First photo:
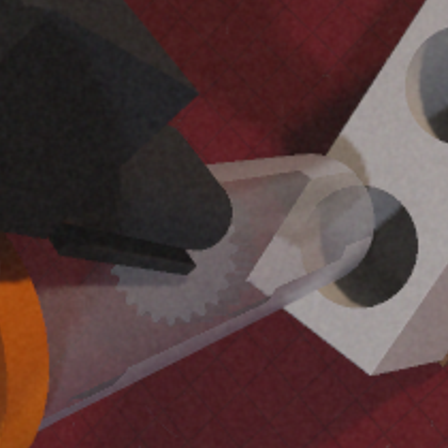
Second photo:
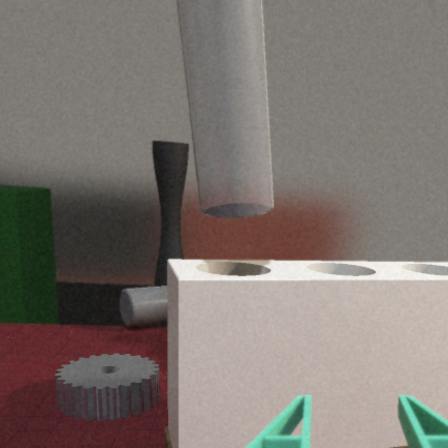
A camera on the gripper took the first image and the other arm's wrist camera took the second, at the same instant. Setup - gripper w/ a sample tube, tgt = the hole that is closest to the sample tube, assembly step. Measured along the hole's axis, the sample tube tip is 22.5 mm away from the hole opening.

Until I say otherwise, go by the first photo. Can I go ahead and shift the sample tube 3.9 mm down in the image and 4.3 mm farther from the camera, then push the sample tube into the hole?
Not yet. That move goes the wrong way. Swing the sample tube's back end 10° up in the image and 3° farther from the camera, pivoting on its tip. Move the sample tube 3.9 mm down in the image and 4.3 mm closer to the camera. Then slide it straight in.
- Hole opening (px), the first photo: (358, 246)
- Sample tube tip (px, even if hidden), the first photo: (312, 219)
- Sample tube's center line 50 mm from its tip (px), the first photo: (215, 247)
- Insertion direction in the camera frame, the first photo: [0.43, -0.01, 0.90]
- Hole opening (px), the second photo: (233, 268)
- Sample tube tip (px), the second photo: (237, 210)
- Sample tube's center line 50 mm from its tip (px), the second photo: (225, 71)
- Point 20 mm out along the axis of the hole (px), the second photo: (235, 217)
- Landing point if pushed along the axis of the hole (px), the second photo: (235, 266)
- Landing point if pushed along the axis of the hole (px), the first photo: (345, 227)
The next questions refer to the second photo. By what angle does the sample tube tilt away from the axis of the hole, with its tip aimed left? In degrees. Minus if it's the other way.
-7
